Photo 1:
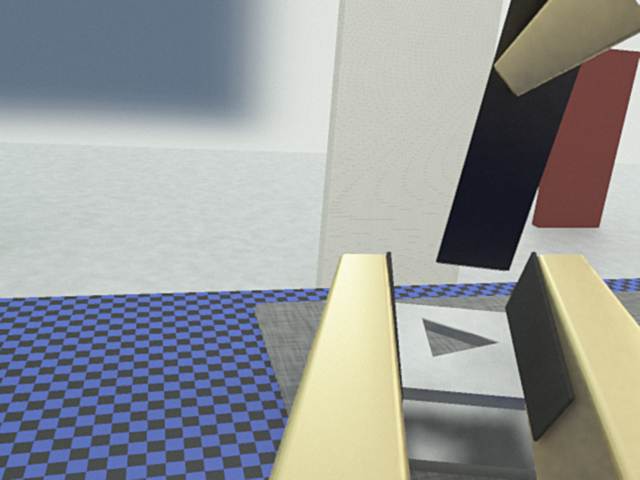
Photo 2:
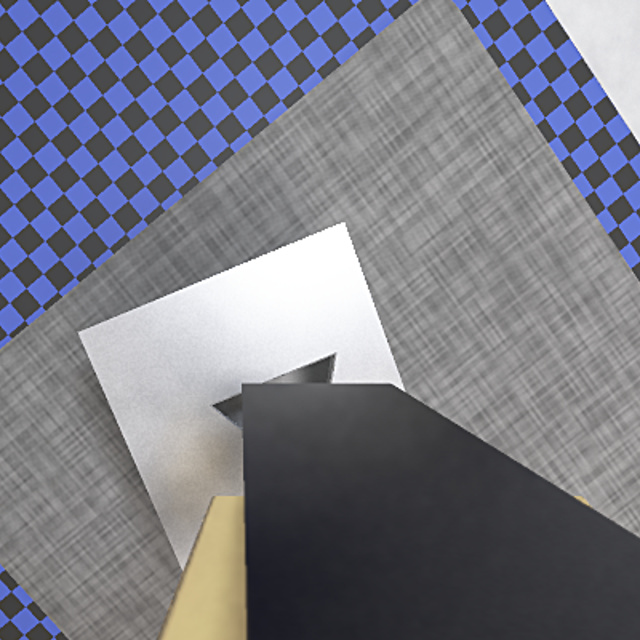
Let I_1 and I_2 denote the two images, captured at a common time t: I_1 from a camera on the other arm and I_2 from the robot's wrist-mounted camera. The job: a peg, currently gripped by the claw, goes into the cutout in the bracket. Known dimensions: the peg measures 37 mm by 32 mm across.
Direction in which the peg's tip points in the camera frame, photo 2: [0.00, -0.27, 0.96]
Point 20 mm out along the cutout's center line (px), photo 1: (457,301)
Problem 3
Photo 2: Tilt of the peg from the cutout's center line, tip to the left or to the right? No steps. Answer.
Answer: Right
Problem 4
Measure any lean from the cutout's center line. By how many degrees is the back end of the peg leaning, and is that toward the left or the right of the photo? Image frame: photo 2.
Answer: 3°, toward the left.
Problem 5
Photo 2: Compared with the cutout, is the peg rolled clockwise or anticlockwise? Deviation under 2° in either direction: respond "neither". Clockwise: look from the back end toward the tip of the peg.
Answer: Clockwise
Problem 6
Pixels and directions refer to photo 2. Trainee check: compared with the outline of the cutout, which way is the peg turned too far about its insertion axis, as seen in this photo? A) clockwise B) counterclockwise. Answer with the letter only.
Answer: A
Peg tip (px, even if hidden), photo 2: (314,424)
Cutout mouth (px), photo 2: (287,415)
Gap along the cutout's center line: 43 mm
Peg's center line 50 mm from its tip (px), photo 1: (495,160)
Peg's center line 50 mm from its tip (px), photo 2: (343,477)
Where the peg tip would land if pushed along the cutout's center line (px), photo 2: (291,415)
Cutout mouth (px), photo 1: (451,337)
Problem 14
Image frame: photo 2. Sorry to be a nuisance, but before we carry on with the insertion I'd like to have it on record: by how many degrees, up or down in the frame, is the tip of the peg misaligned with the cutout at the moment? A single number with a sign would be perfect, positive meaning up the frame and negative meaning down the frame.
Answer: +8°
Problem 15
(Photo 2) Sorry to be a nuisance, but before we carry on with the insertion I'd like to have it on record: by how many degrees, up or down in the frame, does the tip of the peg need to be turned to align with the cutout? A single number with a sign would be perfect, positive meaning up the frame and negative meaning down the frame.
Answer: -8°
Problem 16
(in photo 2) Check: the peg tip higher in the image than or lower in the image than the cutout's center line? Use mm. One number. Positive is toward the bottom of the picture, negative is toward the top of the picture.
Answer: 0
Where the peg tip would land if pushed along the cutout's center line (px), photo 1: (452,337)
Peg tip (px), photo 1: (465,258)
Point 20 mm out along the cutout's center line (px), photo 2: (296,419)
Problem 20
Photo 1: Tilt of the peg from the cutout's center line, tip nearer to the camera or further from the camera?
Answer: Further
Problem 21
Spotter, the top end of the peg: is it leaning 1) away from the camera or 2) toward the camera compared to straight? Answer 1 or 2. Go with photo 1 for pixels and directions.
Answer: 2
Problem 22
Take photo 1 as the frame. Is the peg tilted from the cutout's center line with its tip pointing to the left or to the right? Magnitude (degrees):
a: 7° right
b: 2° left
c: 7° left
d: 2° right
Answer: c
